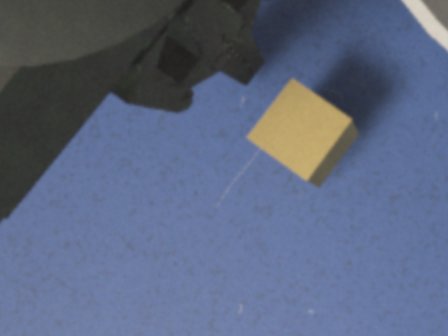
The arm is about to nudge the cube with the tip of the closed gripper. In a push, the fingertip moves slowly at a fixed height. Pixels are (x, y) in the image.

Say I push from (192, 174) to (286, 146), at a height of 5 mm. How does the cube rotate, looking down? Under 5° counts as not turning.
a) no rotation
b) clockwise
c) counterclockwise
b
